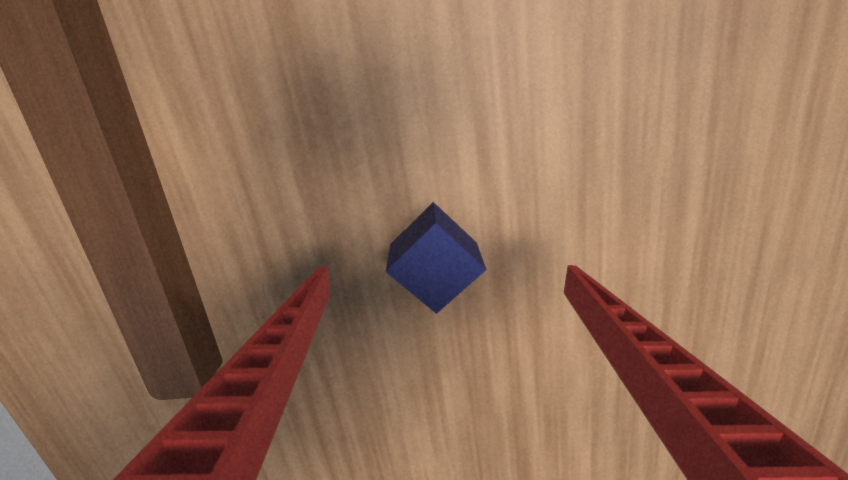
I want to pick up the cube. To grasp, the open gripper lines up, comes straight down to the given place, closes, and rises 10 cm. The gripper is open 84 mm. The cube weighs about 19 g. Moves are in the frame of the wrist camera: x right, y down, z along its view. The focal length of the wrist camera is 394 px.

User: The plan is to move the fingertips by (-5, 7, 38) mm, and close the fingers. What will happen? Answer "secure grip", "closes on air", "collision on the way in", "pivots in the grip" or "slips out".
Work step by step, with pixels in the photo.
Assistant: Open fingertips: (337, 288) and (523, 286)
Their height above the table: 6 mm
Way in: clear.
The fingers overlap it by 21 mm from their tips.
They meet a corner or a slope.
That's too steep for friction to hold.
Answer: slips out

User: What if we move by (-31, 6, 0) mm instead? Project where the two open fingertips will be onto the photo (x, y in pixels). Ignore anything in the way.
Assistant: (240, 297) and (477, 295)

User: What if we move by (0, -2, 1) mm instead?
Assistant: (329, 276) and (564, 274)

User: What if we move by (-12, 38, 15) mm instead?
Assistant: (306, 373) and (520, 370)

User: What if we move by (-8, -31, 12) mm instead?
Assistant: (315, 196) and (533, 195)
